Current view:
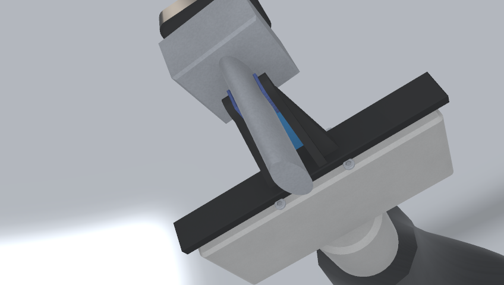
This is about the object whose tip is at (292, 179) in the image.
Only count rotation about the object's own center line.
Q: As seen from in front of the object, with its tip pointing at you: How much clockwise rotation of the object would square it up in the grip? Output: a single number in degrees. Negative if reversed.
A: 5.0
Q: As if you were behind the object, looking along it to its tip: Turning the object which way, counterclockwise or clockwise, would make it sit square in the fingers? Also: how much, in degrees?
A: 5.0° counterclockwise
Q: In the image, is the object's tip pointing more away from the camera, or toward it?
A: Toward
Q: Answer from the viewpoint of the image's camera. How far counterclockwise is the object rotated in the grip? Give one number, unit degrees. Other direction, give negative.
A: 5.0
